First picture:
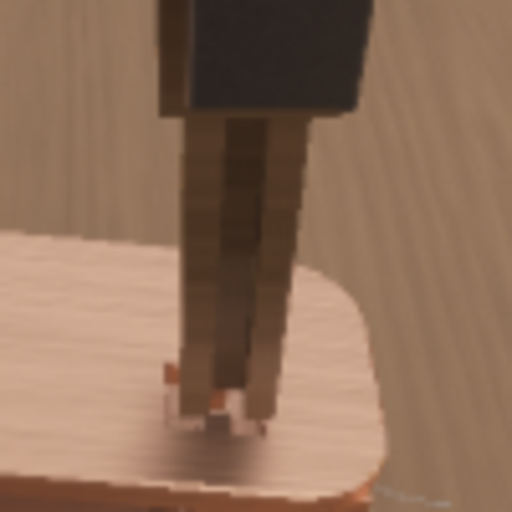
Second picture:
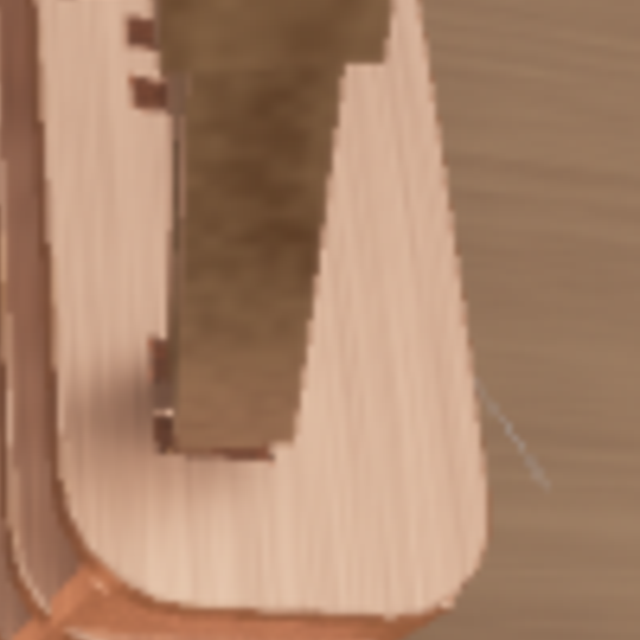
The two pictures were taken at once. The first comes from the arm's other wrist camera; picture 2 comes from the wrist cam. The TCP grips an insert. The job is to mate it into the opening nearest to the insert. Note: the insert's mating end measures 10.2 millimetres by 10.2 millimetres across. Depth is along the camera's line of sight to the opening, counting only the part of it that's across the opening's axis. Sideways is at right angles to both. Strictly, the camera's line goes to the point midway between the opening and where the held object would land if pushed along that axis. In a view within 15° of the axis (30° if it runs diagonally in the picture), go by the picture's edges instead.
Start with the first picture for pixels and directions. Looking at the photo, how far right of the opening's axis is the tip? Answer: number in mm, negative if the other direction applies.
0.6
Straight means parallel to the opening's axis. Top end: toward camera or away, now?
toward
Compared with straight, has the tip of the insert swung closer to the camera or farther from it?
farther
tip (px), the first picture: (225, 377)
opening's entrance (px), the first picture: (215, 397)
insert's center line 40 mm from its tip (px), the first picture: (240, 144)
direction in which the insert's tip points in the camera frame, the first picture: [0.07, 0.41, 0.91]
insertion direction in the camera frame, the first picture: [-0.08, 0.68, 0.73]
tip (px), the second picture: (229, 396)
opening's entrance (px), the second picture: (211, 399)
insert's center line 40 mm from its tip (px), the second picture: (250, 104)
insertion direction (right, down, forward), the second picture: [-0.25, 0.28, 0.93]
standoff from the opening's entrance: 2.5 mm
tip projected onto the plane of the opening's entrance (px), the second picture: (219, 407)
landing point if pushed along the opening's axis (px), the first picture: (222, 394)
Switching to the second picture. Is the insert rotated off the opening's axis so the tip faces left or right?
right
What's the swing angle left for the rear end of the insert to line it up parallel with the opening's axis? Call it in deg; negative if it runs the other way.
-19
